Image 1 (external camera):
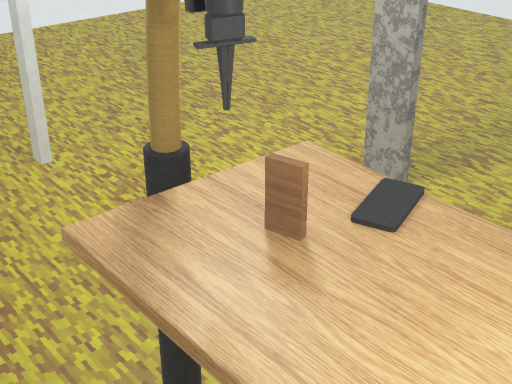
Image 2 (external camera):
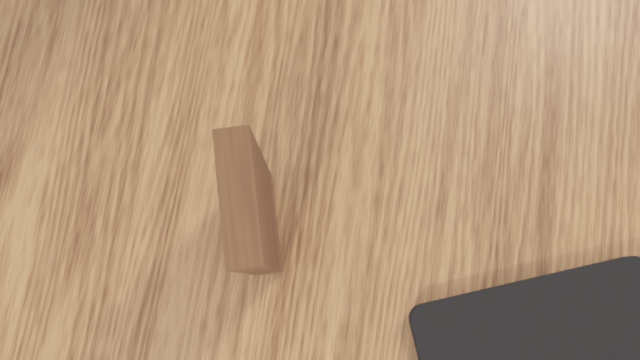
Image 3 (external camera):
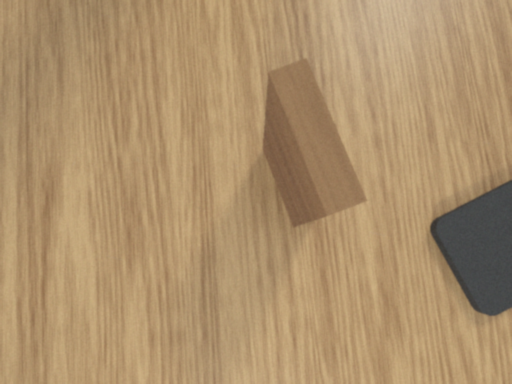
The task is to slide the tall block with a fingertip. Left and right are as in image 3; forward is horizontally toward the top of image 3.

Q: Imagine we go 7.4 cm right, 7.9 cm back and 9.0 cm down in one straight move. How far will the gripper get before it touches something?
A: About 10.8 cm
